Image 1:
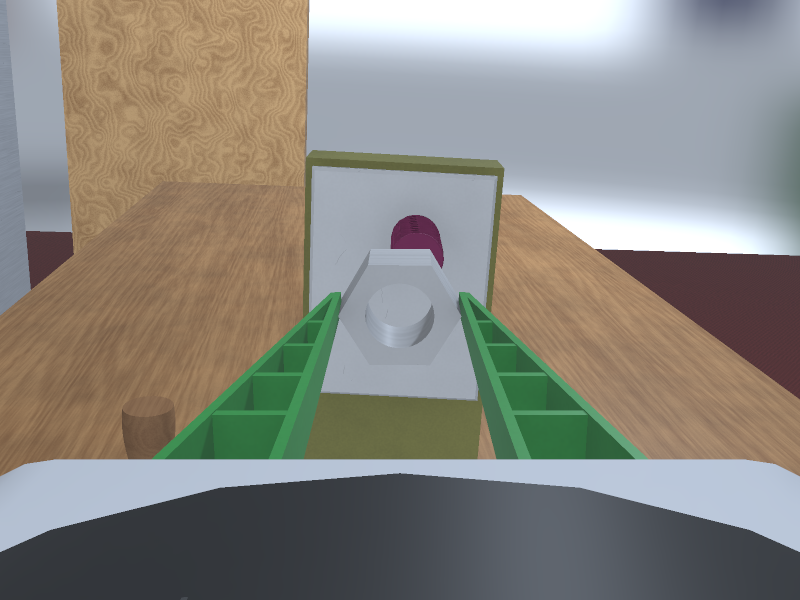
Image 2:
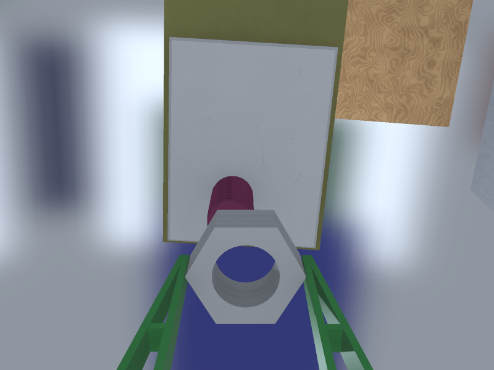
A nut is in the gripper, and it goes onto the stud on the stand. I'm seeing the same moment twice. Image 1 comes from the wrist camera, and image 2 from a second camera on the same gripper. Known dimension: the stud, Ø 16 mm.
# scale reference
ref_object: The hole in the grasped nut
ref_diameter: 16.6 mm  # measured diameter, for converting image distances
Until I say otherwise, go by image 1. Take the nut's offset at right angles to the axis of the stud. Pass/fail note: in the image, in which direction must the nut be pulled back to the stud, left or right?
Right

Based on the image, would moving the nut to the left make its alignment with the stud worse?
Yes

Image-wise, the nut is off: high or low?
Low

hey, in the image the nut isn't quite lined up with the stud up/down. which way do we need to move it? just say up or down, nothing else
up

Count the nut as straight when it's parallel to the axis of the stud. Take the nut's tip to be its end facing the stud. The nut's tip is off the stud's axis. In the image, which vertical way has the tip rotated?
Up

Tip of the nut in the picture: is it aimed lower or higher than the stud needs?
higher
